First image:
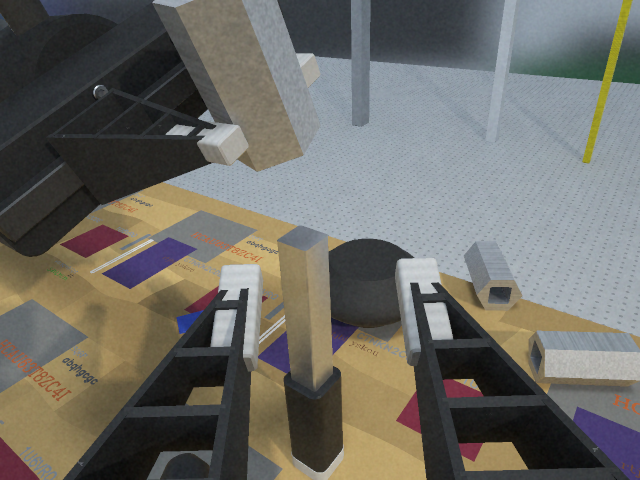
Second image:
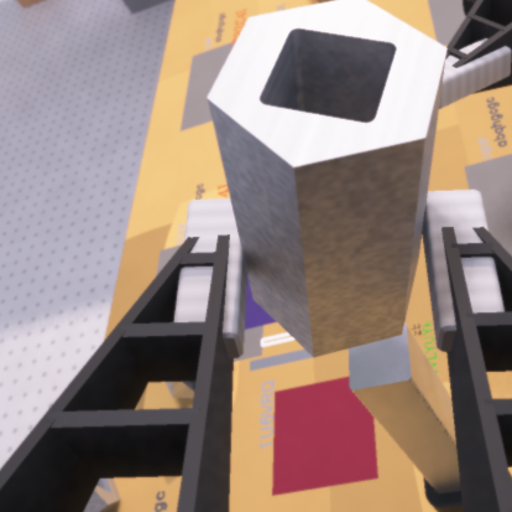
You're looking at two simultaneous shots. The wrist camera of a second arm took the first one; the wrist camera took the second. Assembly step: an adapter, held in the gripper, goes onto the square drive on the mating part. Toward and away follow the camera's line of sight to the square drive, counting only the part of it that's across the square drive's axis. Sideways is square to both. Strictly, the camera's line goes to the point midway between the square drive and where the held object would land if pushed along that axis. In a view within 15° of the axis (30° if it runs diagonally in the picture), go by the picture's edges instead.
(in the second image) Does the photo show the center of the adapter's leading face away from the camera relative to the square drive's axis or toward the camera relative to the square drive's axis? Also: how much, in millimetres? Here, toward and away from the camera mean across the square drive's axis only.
toward, 5.3 mm
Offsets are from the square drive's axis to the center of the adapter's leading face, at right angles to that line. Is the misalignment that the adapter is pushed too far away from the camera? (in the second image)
No
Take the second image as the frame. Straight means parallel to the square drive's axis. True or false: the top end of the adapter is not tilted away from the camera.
True
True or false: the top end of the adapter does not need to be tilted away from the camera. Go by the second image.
False
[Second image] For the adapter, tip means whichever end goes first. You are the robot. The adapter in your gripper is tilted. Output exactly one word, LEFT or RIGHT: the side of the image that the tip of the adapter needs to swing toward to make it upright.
RIGHT
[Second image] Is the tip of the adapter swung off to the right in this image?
No.
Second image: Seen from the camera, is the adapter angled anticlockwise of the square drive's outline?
No
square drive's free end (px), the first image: (302, 237)
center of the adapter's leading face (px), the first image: (276, 142)
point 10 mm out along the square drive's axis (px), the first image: (300, 211)
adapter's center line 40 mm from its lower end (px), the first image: (218, 7)
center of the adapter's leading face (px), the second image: (337, 279)
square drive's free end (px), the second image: (378, 355)
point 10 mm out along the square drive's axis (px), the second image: (361, 331)
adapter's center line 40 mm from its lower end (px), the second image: (331, 110)
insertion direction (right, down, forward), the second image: [0.38, 0.63, 0.68]
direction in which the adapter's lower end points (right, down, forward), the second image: [0.04, 0.63, 0.77]
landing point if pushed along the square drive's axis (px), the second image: (399, 369)
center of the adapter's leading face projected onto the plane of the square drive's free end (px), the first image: (285, 239)
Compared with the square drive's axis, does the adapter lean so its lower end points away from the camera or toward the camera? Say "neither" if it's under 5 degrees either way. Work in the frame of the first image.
away
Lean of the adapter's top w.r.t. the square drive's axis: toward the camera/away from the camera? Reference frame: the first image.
toward
